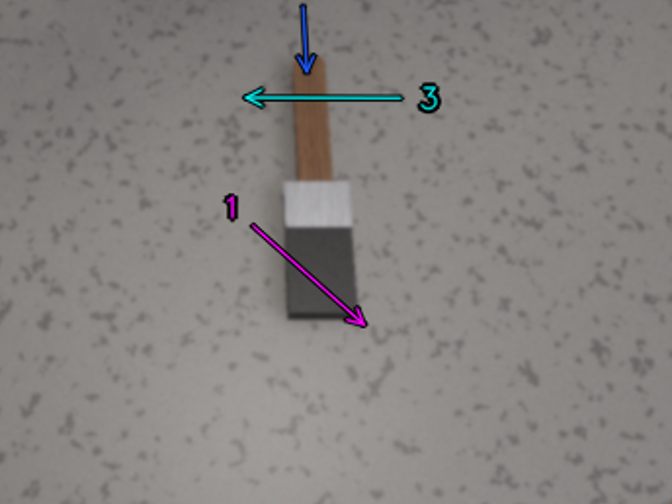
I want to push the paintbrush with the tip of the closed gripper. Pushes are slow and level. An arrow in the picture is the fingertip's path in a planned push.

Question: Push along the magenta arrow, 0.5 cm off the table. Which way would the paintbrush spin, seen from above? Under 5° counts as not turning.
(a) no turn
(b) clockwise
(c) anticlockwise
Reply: c
